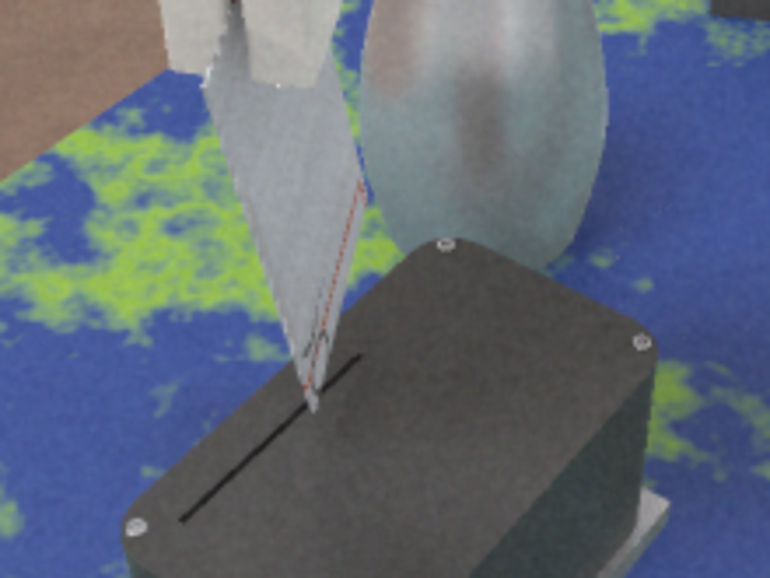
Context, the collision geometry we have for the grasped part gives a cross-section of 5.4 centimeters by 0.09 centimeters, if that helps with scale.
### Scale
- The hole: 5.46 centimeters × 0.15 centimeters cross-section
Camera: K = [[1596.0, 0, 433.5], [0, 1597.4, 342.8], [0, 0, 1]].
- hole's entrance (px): (275, 434)
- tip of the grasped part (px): (340, 300)
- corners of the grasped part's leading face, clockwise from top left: (362, 203), (366, 203), (317, 405), (312, 405)
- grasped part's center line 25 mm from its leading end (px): (317, 218)
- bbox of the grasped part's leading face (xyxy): [312, 203, 366, 405]
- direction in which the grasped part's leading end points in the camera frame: [0.13, 0.59, 0.79]
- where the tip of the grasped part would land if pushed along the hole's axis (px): (345, 357)
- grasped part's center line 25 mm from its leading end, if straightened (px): (333, 205)
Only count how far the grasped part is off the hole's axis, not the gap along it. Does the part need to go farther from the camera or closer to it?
Closer to the camera, by 19 mm.
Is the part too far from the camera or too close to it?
Too far from the camera, by 19 mm.
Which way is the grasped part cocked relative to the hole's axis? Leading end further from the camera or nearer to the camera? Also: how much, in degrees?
7 deg further
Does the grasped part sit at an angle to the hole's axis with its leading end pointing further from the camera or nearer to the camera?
further
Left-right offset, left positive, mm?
-16 mm
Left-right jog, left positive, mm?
16 mm
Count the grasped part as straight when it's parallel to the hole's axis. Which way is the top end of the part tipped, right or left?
It's tipped left.
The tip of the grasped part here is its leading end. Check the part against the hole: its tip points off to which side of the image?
Right
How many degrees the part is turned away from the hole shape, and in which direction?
27° counterclockwise
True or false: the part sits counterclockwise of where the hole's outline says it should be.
True.
